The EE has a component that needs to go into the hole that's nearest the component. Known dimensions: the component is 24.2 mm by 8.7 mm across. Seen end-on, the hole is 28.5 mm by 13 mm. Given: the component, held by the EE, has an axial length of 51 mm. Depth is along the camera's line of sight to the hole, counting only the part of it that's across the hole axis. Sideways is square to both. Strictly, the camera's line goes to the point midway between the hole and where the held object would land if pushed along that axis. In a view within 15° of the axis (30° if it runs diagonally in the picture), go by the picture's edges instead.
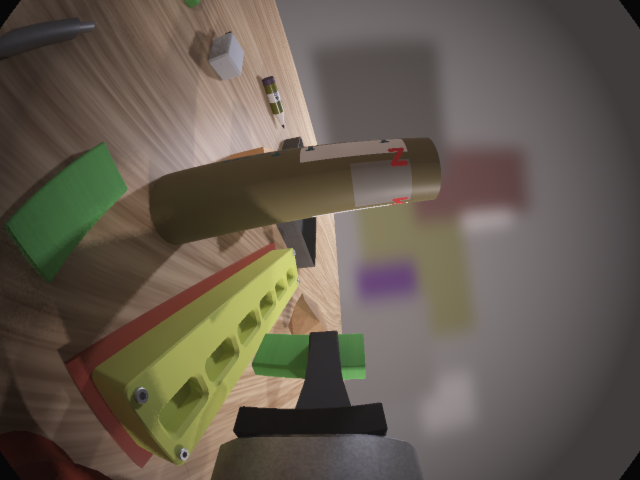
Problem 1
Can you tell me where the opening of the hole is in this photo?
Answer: (224, 358)
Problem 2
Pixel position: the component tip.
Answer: (261, 353)
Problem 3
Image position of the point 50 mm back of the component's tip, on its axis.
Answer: (362, 354)
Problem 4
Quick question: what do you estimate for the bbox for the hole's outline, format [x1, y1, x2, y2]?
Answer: [205, 334, 238, 386]
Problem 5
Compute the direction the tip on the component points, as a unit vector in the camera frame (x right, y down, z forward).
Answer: [-0.99, 0.07, 0.14]
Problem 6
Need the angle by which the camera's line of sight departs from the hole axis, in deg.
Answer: 57°
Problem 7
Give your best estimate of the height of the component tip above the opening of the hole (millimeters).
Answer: 17.2 mm
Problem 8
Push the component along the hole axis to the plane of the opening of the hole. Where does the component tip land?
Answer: (231, 351)
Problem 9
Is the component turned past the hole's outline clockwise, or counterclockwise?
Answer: counterclockwise
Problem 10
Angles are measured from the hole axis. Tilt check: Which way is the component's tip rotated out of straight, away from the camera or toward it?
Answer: The tip is rotated 2° toward the camera.
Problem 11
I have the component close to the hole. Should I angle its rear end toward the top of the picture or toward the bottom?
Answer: Top
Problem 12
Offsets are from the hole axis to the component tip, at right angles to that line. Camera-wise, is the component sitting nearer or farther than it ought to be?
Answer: farther
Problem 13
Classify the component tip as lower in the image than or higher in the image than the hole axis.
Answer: Higher
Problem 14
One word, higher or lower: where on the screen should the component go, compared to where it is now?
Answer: lower
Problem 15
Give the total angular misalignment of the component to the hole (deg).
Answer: 3°
